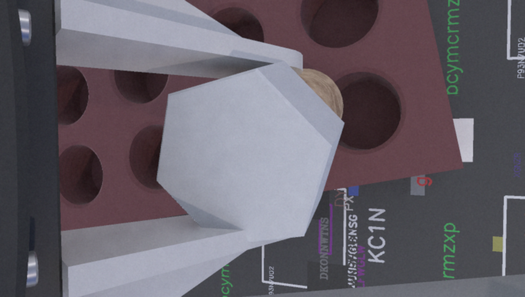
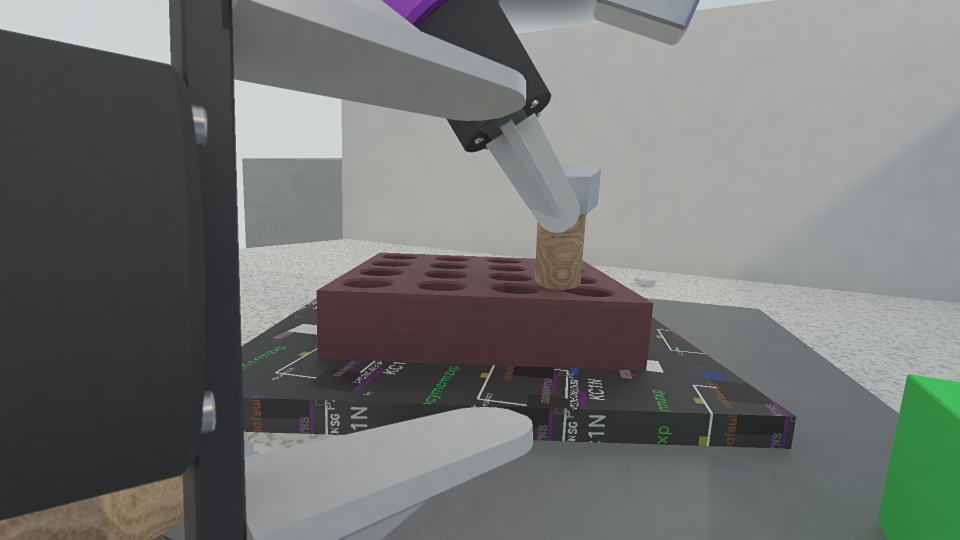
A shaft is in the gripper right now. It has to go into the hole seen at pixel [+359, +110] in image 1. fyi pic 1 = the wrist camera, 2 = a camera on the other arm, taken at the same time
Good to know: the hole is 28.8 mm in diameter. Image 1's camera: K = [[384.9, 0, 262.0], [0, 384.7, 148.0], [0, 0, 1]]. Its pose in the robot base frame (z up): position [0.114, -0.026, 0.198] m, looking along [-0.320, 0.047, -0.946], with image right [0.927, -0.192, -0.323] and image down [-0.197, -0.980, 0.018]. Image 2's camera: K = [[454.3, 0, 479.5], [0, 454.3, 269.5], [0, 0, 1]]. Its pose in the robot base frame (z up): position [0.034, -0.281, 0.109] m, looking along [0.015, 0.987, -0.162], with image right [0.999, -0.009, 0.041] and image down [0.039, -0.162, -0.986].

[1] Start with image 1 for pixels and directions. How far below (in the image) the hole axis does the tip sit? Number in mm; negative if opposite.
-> -1.5
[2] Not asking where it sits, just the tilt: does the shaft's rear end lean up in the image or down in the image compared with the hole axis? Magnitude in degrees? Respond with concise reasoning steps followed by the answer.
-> Tip at [304, 106]
50 mm back along its center line: [261, 143]
If it were straight, that would be at [259, 89]
The difference has a component of 53.0 px down in the image
At about 4.11 px/mm, that's 53.0 / 4.11 = 12.9 mm
Its rear end leans asin(12.9 / 50) = 15° that way, so its tip points up in the image
Answer: 15 deg down
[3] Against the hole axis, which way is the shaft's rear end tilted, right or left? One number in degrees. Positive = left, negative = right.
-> 0
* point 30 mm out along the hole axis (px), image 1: [350, 103]
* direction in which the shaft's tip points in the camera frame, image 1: [0.31, -0.28, 0.91]
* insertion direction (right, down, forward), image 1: [0.32, -0.02, 0.95]
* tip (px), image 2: [557, 279]
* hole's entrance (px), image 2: [588, 291]
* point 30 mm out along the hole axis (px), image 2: [592, 241]
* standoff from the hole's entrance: 5.1 mm
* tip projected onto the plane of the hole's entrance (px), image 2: [556, 288]
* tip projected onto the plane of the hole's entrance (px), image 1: [307, 108]
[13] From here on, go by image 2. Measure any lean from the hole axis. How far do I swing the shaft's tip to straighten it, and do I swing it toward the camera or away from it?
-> 15°, toward the camera
